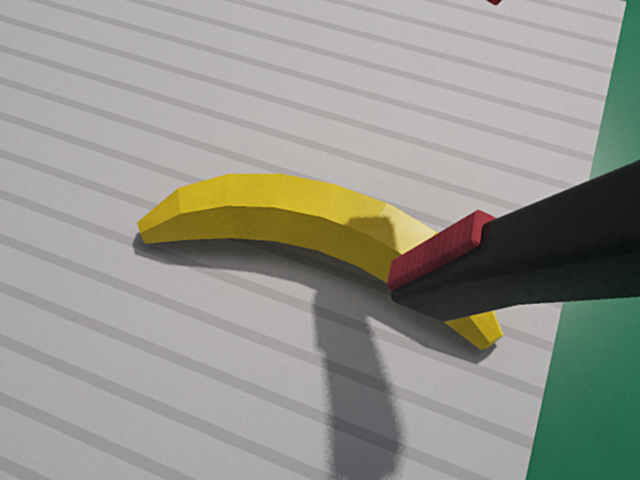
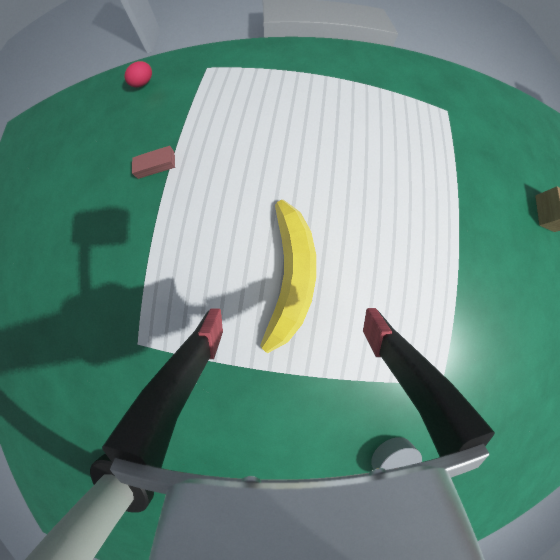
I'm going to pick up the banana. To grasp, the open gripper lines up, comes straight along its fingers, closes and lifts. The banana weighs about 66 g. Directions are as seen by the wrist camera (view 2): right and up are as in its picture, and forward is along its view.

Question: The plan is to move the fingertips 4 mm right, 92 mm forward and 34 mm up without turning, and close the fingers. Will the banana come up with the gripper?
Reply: Yes.

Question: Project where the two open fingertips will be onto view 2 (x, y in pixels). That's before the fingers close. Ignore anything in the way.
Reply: [246, 270] and [339, 270]

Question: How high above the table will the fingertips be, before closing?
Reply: 8 mm

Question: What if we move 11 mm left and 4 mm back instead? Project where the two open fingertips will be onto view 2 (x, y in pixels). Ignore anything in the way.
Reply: [203, 321] and [348, 321]

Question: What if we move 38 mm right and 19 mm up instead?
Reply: [284, 289] and [417, 289]

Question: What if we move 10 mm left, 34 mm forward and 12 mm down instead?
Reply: [218, 329] and [337, 329]

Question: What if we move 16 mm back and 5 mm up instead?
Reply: [215, 315] and [372, 314]

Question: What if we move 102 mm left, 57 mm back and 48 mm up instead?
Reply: [34, 239] and [165, 226]

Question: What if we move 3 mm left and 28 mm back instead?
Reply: [205, 328] and [375, 327]

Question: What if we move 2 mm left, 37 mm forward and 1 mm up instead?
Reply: [229, 312] and [346, 312]

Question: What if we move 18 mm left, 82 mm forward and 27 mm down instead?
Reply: [222, 335] and [317, 335]
